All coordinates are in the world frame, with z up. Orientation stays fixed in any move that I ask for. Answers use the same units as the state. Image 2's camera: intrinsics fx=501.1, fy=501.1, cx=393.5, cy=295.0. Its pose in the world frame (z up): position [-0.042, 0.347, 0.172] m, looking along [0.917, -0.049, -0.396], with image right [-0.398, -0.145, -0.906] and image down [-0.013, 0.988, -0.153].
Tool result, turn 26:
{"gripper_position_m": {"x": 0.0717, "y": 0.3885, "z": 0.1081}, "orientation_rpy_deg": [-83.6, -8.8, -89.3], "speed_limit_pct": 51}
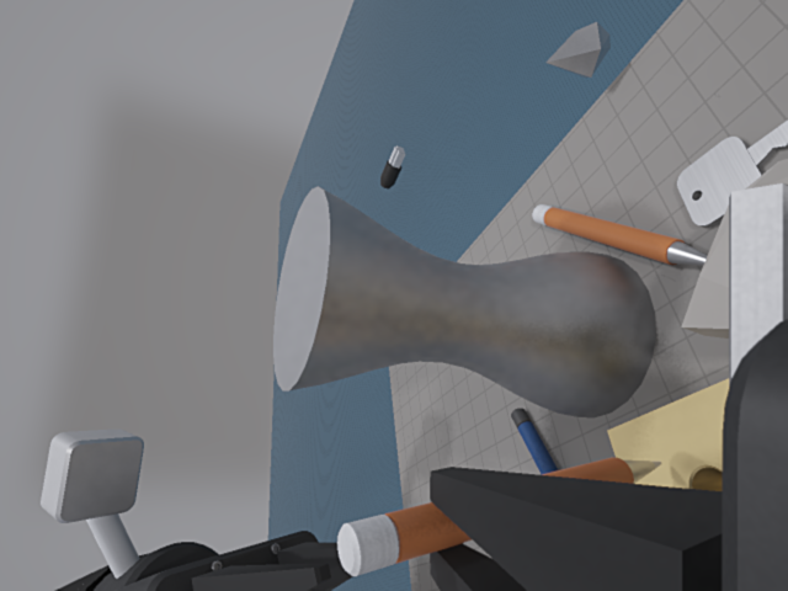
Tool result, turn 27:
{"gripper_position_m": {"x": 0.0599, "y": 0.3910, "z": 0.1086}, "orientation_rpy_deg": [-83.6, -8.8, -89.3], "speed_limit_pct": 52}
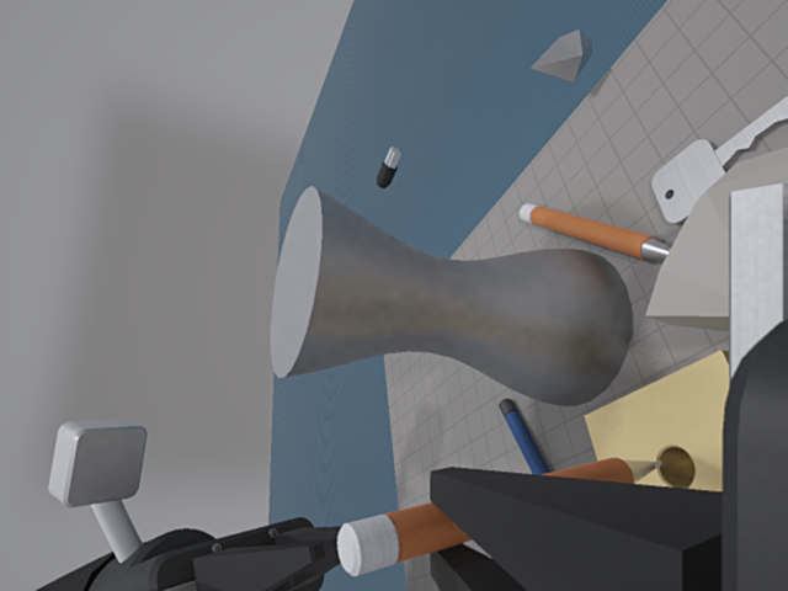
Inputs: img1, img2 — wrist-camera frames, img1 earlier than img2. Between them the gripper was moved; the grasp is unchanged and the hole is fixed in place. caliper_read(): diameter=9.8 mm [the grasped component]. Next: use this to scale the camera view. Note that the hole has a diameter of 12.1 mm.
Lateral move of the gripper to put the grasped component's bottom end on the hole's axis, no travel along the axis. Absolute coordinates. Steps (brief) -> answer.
Now at {"x": 0.0599, "y": 0.3910, "z": 0.1086}
Move by {"x": -0.0015, "y": 0.0007, "z": 0.0000}
x: 0.0599 - 0.0015 = 0.0584
y: 0.3910 + 0.0007 = 0.3917
z: 0.1086 + 0.0000 = 0.1086
Answer: {"x": 0.0584, "y": 0.3917, "z": 0.1086}
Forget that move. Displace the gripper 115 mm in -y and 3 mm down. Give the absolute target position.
{"x": 0.0599, "y": 0.2760, "z": 0.1056}
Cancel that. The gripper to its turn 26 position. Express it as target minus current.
{"x": 0.0118, "y": -0.0025, "z": -0.0005}
